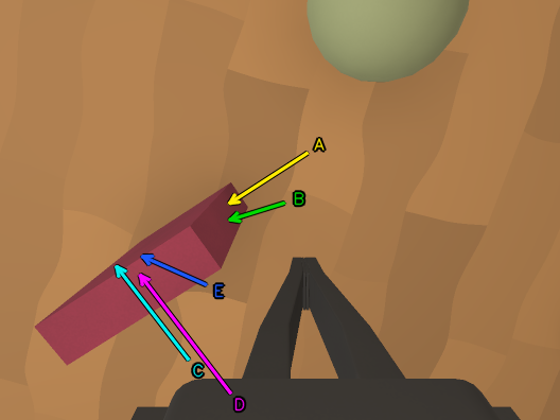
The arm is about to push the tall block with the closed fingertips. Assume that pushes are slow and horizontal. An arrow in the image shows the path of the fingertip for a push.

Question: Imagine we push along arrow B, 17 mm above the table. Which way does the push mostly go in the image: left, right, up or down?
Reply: left

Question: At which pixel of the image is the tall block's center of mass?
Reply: (169, 251)

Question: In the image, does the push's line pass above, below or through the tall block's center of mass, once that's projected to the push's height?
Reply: Through it

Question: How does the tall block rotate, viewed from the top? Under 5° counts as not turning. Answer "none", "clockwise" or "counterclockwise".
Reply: none
